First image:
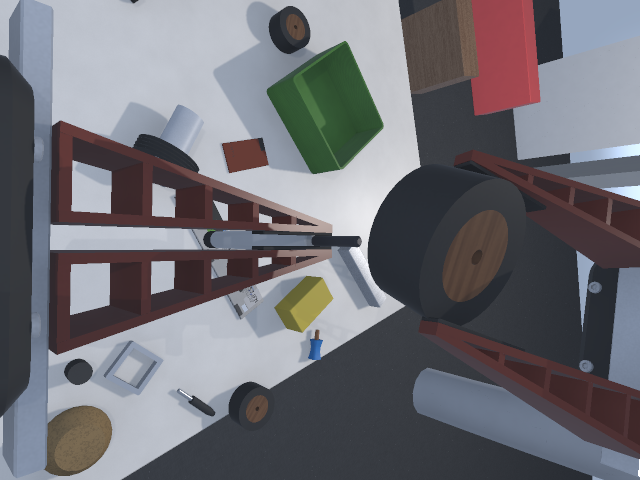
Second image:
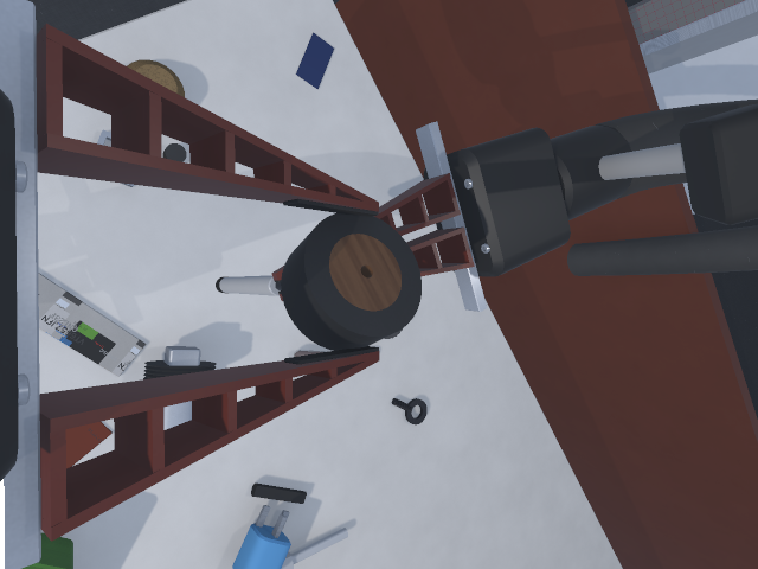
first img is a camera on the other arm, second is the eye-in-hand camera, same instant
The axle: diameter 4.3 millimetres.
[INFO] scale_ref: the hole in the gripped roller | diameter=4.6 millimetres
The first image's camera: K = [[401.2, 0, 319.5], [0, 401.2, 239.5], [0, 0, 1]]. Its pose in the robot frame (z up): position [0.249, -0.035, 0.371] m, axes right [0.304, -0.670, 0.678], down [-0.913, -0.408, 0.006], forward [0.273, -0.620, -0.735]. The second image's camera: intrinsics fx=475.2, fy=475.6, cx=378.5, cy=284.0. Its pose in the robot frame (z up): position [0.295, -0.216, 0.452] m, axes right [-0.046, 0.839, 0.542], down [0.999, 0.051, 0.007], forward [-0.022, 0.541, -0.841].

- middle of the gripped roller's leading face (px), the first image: (420, 232)
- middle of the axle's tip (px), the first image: (359, 241)
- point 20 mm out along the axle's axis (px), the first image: (404, 242)
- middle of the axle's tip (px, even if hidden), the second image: (302, 285)
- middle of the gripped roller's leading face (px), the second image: (338, 292)
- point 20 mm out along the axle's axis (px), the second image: (324, 286)
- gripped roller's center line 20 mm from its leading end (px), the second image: (364, 273)
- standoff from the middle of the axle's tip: 26.9 mm
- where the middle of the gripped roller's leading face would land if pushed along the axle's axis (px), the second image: (307, 291)
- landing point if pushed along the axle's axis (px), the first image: (357, 233)

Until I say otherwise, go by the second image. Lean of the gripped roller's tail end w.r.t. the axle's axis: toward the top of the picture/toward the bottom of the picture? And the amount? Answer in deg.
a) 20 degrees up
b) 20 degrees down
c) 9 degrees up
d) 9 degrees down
a

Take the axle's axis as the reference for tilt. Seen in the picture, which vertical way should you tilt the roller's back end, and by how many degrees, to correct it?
Down, 20°

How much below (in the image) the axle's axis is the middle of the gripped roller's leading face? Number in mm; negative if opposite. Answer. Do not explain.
2.4

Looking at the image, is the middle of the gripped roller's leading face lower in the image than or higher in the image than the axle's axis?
lower

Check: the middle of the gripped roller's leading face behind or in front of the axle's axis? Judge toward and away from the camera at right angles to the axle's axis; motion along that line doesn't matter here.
behind

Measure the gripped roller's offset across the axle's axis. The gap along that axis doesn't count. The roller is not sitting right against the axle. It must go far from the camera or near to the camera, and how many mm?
Near to the camera, by 2.2 mm.
